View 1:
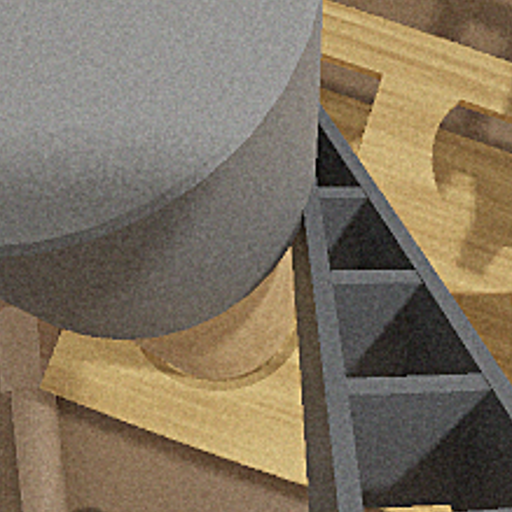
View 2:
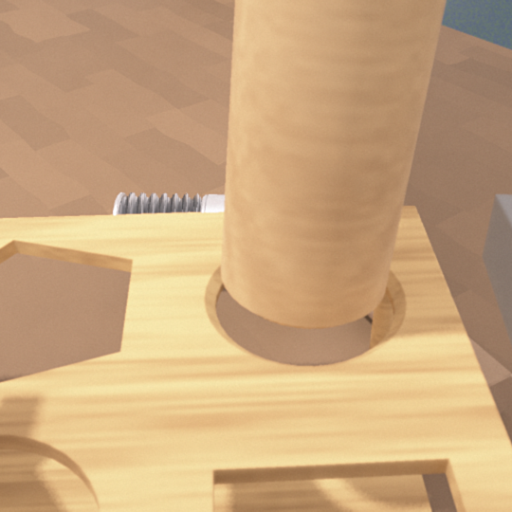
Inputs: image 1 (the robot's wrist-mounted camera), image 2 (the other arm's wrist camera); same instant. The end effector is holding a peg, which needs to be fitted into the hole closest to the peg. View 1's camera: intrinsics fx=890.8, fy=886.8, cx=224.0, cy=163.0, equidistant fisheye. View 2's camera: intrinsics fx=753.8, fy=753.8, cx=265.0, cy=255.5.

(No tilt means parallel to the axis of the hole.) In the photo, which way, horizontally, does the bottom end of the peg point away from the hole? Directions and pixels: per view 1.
Right
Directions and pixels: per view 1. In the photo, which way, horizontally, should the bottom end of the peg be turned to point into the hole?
Left
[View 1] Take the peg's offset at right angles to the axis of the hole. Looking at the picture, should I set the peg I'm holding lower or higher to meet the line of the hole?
higher
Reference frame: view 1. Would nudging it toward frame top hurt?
No
